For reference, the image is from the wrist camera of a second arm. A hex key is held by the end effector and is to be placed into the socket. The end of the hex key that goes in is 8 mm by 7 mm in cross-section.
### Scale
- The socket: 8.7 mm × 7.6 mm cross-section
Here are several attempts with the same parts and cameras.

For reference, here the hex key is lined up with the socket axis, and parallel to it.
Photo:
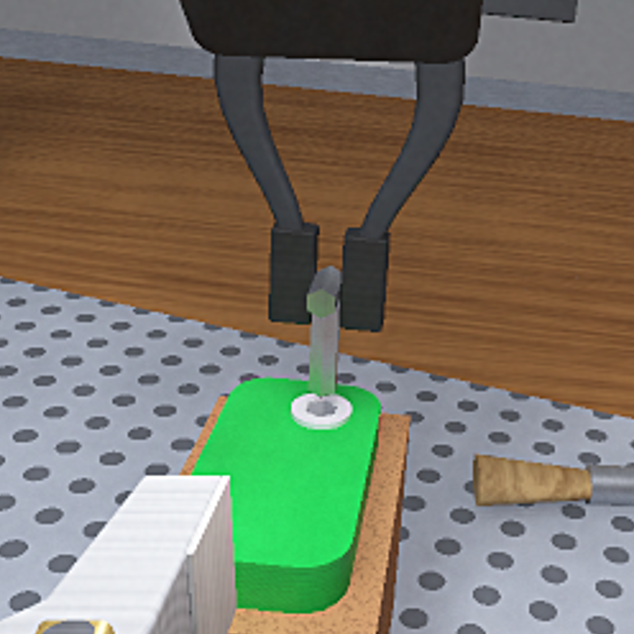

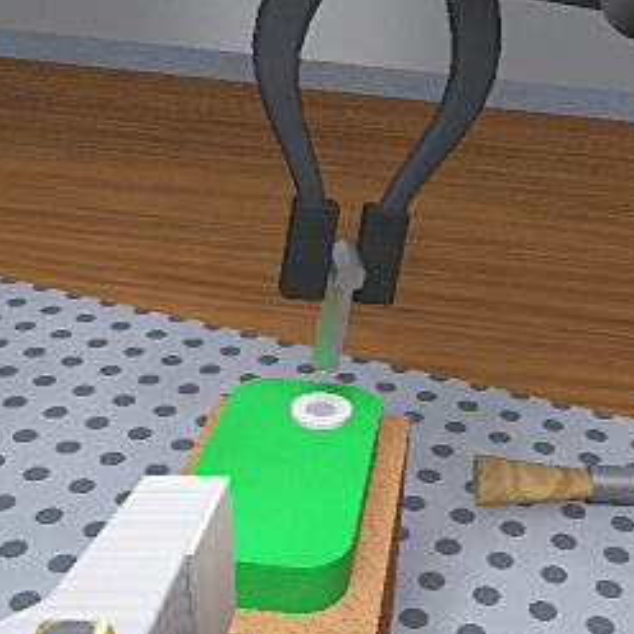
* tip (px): (324, 366)
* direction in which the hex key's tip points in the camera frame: [-0.20, 0.92, 0.33]

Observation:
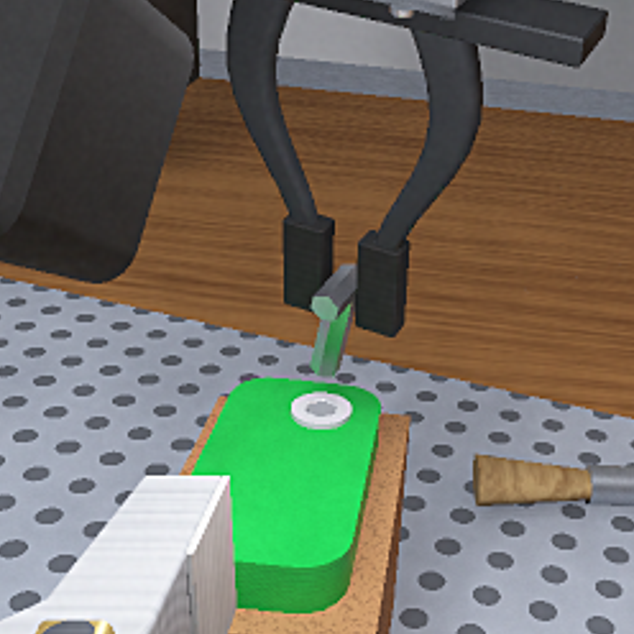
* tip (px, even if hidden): (324, 368)
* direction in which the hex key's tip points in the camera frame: [-0.25, 0.76, 0.60]

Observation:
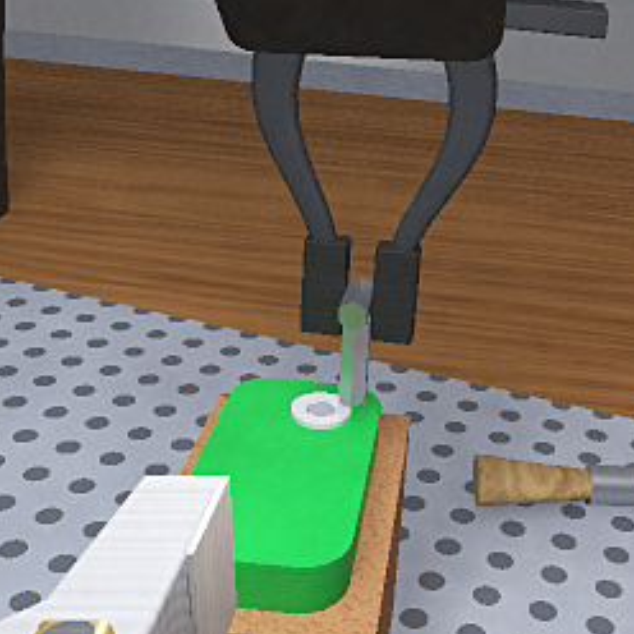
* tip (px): (352, 401)
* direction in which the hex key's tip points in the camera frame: [-0.09, 0.93, 0.36]

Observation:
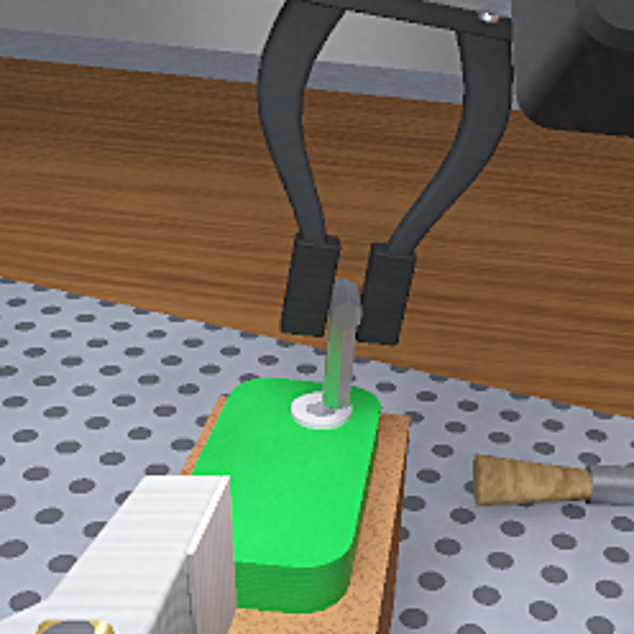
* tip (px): (335, 403)
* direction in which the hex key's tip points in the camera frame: [-0.11, 0.94, 0.34]

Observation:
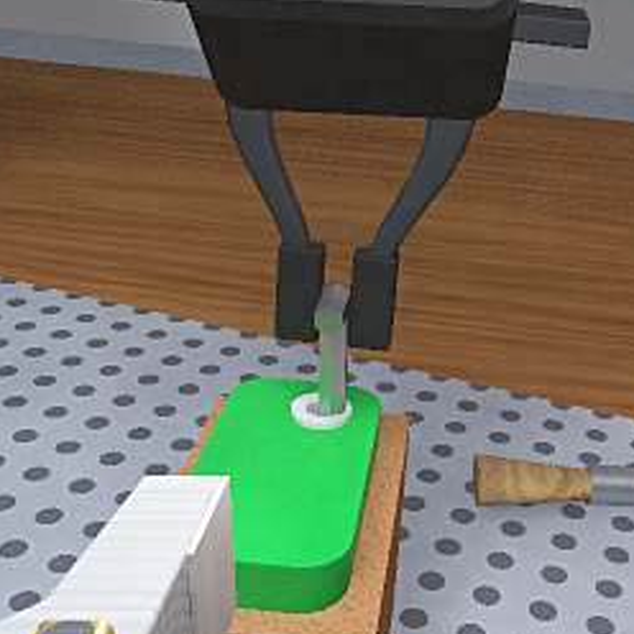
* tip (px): (332, 409)
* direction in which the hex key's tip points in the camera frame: [-0.06, 0.94, 0.34]
